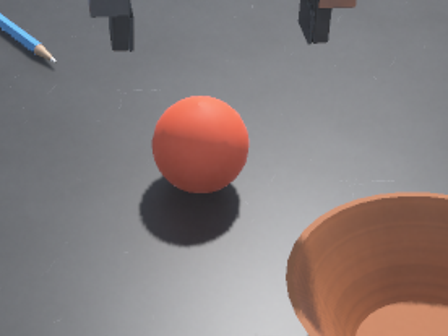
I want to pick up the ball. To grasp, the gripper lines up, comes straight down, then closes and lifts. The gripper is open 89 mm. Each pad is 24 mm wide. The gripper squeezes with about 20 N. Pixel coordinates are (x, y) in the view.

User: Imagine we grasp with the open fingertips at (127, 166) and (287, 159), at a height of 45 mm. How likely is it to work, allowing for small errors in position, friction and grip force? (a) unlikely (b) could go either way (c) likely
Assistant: a
